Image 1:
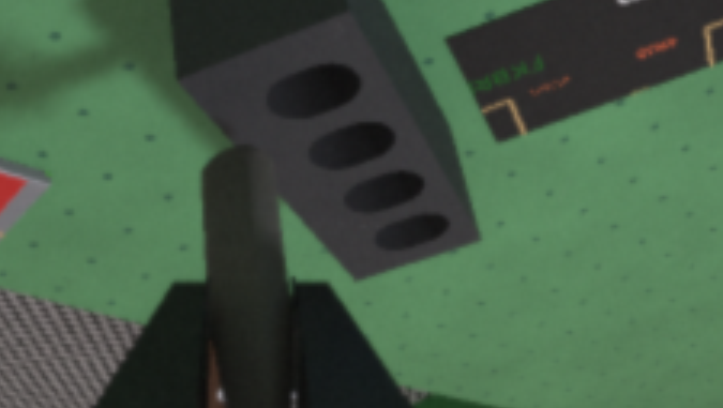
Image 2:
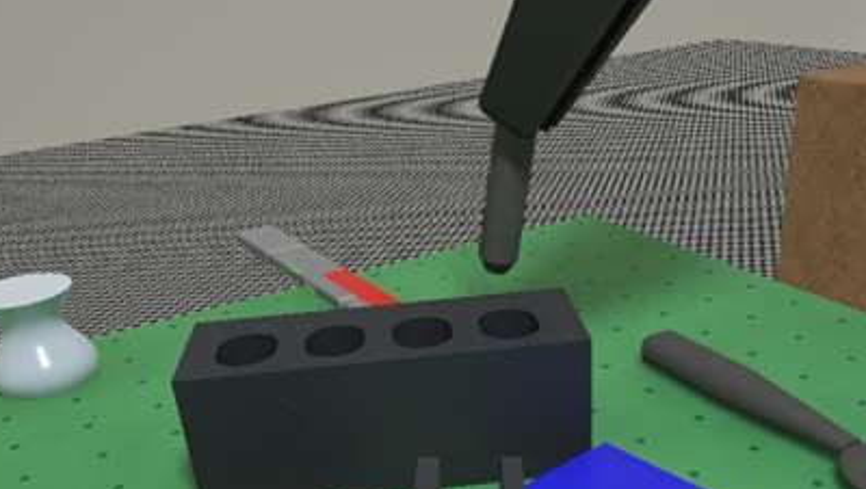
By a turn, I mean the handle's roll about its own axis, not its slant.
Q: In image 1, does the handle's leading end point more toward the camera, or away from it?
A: away
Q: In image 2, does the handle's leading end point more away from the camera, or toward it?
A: away
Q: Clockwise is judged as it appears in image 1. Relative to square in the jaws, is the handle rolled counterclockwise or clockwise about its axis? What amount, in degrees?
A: counterclockwise, 23°
